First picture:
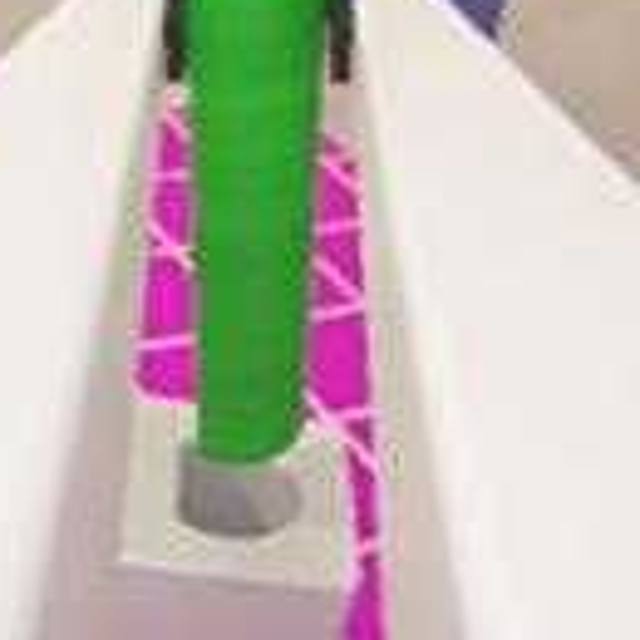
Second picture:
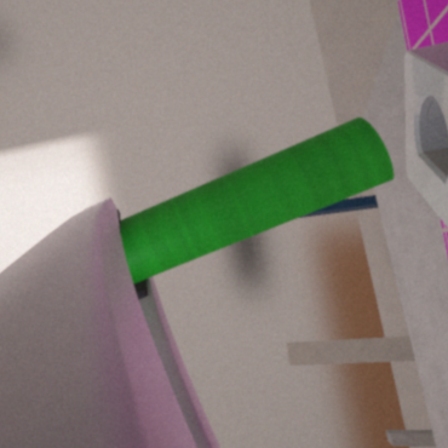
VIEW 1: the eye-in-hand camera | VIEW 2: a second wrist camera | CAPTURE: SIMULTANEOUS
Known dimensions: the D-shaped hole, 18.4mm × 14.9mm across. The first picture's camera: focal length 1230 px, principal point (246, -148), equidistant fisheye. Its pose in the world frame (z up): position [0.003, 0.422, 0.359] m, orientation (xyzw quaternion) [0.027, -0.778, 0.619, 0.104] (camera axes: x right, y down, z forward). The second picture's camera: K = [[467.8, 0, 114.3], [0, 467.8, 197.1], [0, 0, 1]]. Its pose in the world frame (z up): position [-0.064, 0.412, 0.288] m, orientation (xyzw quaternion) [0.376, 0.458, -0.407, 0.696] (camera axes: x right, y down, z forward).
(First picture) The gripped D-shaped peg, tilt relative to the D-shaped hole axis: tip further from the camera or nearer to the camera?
Further
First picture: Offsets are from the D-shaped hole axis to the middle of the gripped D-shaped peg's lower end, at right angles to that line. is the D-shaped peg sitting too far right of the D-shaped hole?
no
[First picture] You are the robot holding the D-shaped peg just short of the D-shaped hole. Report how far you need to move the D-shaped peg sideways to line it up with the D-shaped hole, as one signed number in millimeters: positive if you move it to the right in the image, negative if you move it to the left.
+0.9 mm
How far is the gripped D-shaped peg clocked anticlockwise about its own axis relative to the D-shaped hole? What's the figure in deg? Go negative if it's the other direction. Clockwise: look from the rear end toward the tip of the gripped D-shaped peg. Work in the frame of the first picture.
0.0
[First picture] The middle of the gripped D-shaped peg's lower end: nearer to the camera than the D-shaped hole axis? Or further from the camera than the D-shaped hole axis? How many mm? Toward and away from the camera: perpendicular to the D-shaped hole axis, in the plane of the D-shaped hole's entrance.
Further, 1.0 mm
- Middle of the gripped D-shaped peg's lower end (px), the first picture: (238, 415)
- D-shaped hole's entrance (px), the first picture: (227, 484)
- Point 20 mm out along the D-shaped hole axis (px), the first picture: (260, 362)
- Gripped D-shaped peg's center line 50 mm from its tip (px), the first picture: (240, 83)
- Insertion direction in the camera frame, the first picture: [-0.20, 0.96, 0.21]
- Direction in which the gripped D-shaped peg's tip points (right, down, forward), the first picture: [-0.01, 0.91, 0.41]
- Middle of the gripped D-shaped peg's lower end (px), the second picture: (372, 150)
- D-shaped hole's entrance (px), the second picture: (430, 140)
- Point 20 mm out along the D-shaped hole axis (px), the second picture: (327, 157)
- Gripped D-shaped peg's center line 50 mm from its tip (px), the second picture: (163, 238)
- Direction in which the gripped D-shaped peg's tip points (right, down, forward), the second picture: [0.90, -0.40, -0.19]
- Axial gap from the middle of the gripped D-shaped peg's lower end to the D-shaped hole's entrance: 10.7 mm
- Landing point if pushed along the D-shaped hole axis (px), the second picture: (428, 141)
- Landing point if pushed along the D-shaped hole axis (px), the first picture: (222, 477)
